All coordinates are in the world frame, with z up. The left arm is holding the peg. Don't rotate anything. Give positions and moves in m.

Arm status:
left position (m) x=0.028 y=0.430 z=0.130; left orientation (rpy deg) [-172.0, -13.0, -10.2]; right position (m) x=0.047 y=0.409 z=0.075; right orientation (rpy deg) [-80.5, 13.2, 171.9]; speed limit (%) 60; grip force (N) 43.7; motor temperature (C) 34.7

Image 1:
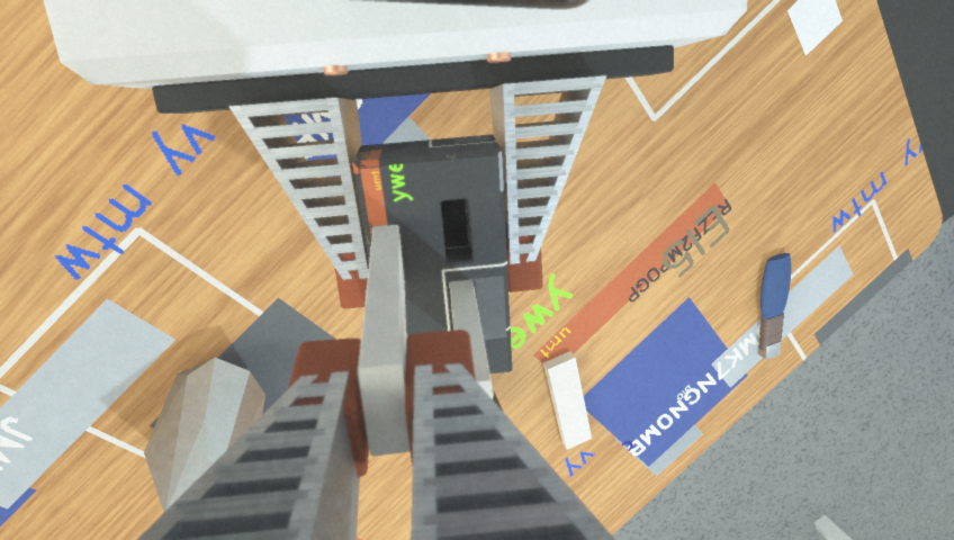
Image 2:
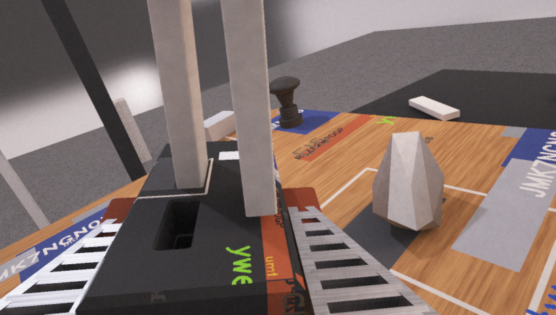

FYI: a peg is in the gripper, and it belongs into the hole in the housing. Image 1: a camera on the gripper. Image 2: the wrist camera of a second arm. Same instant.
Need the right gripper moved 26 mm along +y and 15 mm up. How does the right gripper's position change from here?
x=0.000 y=0.026 z=0.015
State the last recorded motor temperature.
34.7 C
